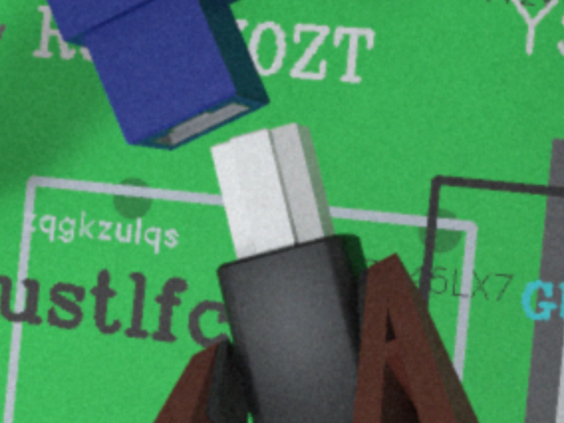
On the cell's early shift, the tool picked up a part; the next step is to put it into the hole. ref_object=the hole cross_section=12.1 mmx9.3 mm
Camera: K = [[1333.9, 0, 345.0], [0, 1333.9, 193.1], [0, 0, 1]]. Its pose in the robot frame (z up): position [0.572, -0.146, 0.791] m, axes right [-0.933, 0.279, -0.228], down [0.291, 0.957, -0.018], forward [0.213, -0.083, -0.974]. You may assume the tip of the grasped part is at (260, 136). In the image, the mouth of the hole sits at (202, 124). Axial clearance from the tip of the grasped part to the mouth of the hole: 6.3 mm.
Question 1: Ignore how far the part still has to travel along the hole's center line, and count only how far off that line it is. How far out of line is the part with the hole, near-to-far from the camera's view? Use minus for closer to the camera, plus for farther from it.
-9.8 mm

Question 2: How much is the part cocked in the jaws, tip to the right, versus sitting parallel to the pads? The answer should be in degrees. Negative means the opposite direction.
12

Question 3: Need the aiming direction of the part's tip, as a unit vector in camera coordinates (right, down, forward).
[-0.24, -0.97, 0.09]

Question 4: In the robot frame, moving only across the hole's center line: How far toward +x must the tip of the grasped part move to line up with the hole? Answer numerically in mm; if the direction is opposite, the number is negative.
8.7

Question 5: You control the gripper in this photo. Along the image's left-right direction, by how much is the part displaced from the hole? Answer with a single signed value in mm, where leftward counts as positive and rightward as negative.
-6.5 mm

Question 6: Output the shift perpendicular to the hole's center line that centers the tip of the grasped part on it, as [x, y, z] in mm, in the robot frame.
[8.7, 1.1, -7.7]

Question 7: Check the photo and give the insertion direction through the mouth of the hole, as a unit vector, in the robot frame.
[0.12, -0.99, 0.00]

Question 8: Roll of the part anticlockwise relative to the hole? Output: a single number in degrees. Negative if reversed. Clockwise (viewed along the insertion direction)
0

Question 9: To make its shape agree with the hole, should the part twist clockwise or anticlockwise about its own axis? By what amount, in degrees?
0 degrees

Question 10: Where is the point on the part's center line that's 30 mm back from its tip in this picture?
(315, 363)

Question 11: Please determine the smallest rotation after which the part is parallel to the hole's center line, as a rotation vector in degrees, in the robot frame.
[-1, 0, 9]

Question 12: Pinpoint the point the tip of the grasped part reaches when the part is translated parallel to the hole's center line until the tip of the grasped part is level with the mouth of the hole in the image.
(241, 91)

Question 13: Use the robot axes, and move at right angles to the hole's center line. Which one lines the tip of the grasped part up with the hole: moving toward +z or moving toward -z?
-z

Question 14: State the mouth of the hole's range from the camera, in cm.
18.3 cm
